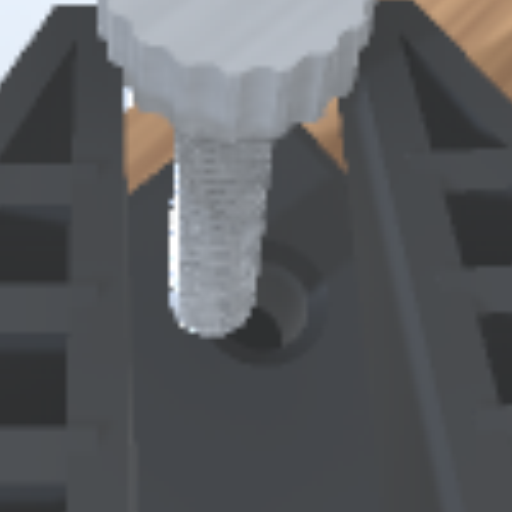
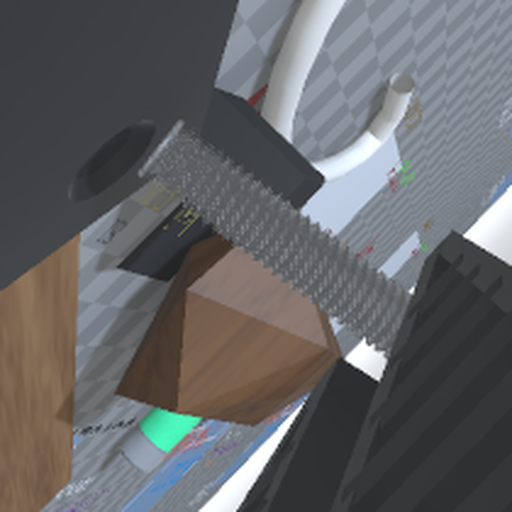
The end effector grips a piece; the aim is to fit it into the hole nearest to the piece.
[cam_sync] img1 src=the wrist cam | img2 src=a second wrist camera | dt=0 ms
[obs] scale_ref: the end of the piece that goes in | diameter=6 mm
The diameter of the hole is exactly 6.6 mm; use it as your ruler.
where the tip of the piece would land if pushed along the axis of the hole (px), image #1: (209, 306)
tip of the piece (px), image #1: (210, 300)
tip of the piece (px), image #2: (158, 146)
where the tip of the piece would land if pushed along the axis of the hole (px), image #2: (138, 126)
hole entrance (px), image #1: (264, 303)
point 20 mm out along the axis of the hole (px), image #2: (280, 330)
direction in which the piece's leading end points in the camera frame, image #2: [-0.78, -0.61, -0.16]
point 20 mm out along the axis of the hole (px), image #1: (292, 249)
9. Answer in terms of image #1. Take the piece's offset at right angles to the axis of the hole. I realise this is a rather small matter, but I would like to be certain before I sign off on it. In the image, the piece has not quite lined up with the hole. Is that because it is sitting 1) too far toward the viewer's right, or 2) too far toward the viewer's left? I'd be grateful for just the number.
2
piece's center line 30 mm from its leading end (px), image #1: (232, 35)
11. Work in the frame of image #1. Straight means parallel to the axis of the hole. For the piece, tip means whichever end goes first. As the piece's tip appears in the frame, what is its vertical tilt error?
Tip tilted down
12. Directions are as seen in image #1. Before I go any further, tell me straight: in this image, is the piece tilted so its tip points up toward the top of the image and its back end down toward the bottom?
No
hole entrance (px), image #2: (113, 161)
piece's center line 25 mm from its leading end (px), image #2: (395, 323)
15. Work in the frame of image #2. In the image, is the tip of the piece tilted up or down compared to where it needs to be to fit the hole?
down
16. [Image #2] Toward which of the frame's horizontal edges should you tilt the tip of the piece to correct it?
Toward the top edge
